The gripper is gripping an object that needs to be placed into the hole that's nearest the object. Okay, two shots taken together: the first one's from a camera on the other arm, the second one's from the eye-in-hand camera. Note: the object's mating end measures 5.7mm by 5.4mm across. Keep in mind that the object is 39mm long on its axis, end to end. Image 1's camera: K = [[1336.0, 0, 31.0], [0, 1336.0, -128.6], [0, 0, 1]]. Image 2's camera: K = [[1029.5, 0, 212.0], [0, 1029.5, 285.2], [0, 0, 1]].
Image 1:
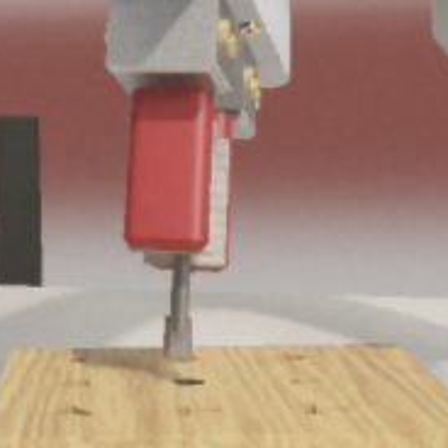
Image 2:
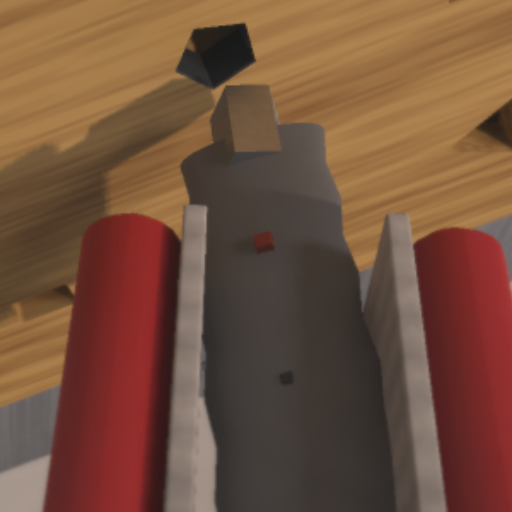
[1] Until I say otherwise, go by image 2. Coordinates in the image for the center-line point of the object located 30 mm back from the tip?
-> (296, 415)

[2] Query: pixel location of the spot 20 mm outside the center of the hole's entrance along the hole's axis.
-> (294, 233)

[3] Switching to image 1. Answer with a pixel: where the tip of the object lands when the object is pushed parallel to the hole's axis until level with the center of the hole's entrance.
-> (178, 382)

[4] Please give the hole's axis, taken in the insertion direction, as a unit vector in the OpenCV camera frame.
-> [0.02, 0.99, -0.17]

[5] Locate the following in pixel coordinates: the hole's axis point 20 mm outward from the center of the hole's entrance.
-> (185, 277)

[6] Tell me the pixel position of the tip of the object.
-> (177, 359)

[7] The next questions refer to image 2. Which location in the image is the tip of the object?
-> (244, 107)

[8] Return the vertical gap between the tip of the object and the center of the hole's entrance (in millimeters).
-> 4.5 mm

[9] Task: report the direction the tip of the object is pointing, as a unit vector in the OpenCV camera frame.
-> [-0.09, -0.76, 0.65]

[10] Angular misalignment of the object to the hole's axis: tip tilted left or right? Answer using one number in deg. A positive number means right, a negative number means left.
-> 9

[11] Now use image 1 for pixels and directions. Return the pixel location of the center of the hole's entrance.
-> (189, 382)

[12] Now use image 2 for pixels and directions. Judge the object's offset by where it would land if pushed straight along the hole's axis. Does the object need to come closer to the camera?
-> Yes.

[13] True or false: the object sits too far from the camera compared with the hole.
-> True

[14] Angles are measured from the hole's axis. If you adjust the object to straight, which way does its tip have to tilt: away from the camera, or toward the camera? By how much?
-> Toward the camera, 6 degrees

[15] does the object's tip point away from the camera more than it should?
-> yes

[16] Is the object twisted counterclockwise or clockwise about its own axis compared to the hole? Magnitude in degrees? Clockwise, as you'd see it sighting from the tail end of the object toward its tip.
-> Counterclockwise, 2 deg

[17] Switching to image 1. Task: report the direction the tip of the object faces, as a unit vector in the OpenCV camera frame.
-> [-0.08, 0.94, -0.33]

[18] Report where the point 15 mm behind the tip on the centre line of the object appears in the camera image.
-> (180, 280)

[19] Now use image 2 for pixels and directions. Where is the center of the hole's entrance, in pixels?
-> (216, 55)

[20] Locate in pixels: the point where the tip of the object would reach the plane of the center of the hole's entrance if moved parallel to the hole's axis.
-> (229, 71)

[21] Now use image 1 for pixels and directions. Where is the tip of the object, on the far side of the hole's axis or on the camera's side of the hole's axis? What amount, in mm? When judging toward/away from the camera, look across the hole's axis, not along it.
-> Camera's side, 0.7 mm
